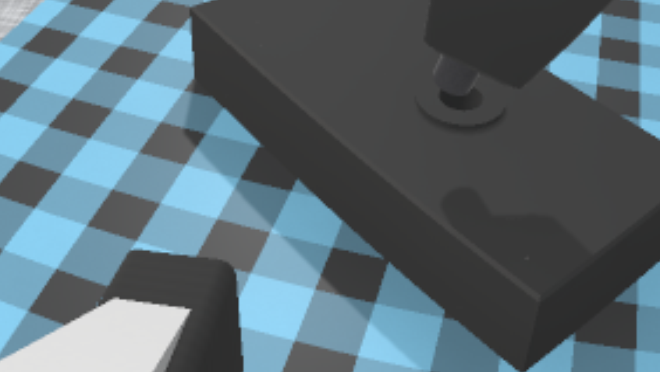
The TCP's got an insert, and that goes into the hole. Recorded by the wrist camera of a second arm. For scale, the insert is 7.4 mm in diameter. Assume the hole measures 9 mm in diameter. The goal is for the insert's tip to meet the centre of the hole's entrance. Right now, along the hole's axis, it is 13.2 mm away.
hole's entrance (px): (461, 96)
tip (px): (451, 81)
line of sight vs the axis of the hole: 54 degrees
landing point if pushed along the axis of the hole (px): (445, 137)
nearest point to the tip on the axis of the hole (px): (468, 41)

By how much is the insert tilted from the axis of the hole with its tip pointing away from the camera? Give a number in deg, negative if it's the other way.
2

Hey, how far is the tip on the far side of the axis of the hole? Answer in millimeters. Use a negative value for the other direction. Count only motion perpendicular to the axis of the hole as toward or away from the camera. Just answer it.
-13.5

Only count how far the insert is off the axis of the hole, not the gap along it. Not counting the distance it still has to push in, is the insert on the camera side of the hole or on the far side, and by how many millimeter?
On the camera side, 13.5 mm.

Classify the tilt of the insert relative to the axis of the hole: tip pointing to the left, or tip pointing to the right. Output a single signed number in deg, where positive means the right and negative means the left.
-17

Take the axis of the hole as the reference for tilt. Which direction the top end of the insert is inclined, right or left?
It is inclined to the right.
